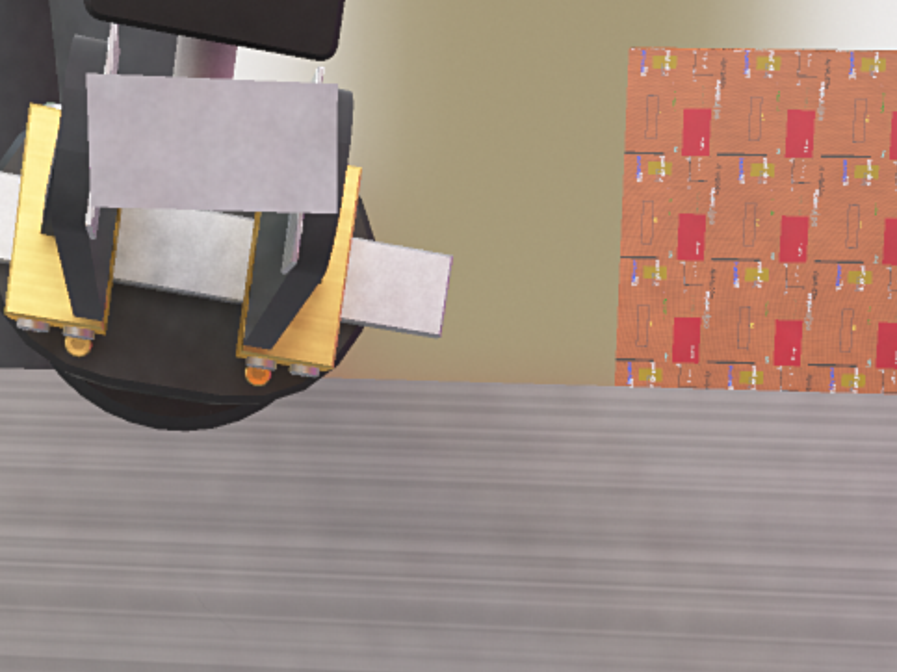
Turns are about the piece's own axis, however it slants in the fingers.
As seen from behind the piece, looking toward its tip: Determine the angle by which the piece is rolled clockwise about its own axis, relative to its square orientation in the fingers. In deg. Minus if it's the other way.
+9
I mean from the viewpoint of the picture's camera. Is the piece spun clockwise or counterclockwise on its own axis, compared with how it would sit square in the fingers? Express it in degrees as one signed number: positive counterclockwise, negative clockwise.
+9
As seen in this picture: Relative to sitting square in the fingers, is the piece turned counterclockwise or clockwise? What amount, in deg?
Counterclockwise, 9°
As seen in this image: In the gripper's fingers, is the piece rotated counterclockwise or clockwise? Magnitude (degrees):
Counterclockwise, 9°
